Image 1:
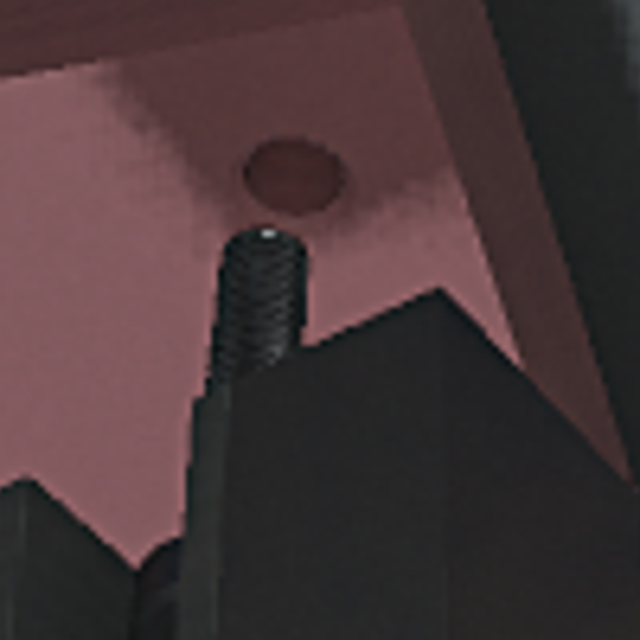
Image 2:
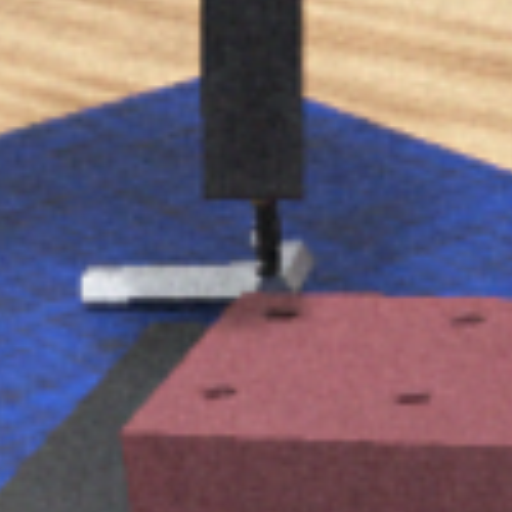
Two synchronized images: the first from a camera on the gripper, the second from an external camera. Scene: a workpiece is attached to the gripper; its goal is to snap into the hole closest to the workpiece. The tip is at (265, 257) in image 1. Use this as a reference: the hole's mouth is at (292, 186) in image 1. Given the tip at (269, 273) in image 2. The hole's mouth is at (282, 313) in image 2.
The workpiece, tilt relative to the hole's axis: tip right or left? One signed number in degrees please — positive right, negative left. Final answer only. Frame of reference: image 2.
-4

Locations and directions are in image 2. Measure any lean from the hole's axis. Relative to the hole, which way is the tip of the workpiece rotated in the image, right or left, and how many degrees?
Left, 4 degrees

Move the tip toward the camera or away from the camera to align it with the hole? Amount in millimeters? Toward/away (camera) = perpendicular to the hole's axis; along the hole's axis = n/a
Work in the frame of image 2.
Toward, 0.2 mm

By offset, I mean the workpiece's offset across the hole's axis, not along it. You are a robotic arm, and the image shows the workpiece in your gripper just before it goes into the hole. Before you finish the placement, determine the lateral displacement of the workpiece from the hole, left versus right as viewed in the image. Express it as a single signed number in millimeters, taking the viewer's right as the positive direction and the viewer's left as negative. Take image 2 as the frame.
-1.5 mm

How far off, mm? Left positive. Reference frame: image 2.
1.5 mm
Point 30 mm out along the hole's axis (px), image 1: (234, 589)
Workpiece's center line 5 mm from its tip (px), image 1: (258, 324)
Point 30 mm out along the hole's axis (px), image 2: (264, 152)
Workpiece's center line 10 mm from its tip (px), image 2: (266, 219)
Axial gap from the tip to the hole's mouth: 7.7 mm
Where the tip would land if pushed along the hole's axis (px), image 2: (273, 313)
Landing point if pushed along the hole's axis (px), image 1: (279, 166)

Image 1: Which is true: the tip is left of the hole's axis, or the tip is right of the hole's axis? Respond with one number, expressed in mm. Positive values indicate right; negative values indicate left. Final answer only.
-0.9

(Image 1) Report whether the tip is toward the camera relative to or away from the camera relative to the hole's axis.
Toward
